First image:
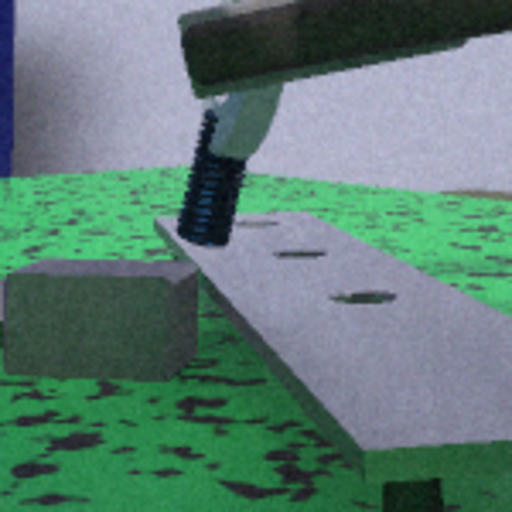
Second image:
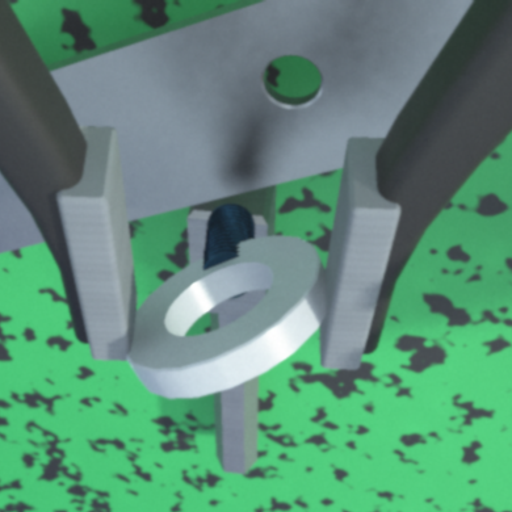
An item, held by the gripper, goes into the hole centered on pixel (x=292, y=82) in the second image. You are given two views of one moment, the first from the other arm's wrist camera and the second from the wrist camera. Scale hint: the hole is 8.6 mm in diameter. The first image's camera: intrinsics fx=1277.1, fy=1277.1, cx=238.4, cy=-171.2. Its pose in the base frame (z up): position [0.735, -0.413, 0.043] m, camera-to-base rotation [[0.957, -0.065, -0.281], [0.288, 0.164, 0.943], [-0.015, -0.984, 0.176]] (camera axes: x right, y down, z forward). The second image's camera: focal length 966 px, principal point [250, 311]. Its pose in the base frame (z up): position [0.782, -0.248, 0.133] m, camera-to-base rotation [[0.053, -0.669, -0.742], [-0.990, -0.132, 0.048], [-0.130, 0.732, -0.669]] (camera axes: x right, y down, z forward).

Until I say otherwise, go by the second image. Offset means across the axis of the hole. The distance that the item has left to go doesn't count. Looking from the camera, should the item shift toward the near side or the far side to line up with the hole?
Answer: Near side
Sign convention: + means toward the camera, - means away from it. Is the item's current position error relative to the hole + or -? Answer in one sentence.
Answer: The error is -.
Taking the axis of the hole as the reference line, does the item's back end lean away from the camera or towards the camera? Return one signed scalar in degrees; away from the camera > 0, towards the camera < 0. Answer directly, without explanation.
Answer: -17
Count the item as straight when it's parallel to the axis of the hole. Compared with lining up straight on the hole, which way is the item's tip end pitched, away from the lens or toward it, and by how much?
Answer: Away from the lens, 17°
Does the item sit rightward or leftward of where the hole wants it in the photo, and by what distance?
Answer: Leftward, 5 mm
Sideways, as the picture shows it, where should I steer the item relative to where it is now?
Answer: Further right
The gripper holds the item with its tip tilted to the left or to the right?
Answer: The tip is tilted to the left.
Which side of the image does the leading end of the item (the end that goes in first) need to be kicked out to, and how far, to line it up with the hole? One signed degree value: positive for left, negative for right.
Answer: -4°
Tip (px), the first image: [201, 237]
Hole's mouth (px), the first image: [362, 296]
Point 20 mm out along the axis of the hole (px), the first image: [358, 138]
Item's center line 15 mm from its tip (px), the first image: [226, 134]
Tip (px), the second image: [231, 224]
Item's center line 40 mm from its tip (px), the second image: [223, 362]
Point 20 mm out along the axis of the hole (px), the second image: [276, 168]
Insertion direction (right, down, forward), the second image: [0.13, -0.73, 0.67]
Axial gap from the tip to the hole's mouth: 6 mm
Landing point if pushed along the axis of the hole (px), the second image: [236, 200]
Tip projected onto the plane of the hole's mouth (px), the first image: [202, 281]
